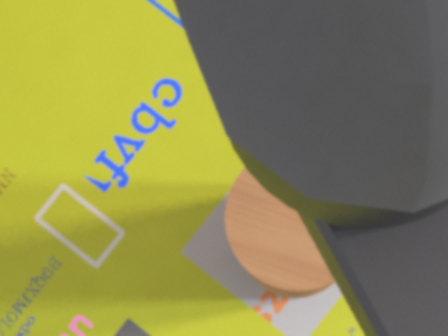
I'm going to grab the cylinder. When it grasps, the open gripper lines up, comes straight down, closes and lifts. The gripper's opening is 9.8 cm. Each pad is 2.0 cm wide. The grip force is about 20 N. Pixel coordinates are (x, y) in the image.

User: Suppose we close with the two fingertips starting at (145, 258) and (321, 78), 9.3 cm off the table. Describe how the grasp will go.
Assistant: A finger catches its edge, and pushes it aside.
